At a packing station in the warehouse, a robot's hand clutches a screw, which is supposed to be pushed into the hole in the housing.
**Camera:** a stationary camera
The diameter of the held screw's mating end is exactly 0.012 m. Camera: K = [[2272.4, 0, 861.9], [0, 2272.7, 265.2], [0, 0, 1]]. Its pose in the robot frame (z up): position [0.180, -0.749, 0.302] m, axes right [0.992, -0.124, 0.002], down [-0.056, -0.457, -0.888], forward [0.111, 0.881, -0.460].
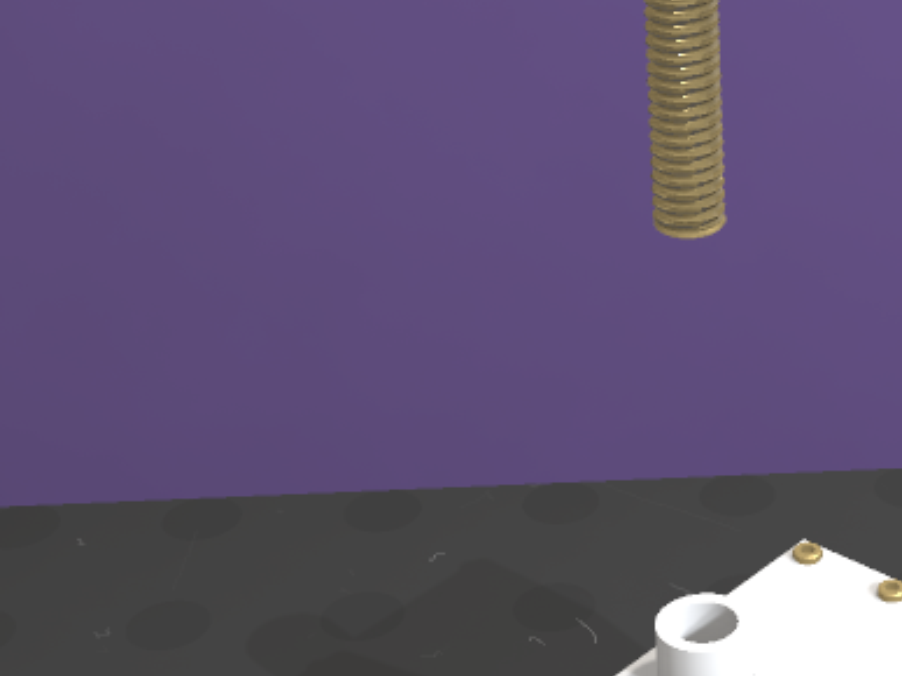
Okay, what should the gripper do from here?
It's lined up and straight, so slide it straight in.
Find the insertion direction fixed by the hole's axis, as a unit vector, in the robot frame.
[0.00, 0.00, -1.00]
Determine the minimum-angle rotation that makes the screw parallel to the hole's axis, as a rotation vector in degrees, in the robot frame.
[0, 0, 0]
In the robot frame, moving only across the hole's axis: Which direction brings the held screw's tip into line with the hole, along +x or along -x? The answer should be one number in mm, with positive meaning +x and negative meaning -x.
0.0
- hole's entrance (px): [704, 622]
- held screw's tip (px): [689, 223]
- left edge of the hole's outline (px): [669, 623]
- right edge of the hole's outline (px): [738, 620]
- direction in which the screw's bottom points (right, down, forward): [0.00, 0.89, 0.46]
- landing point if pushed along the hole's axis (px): [704, 622]
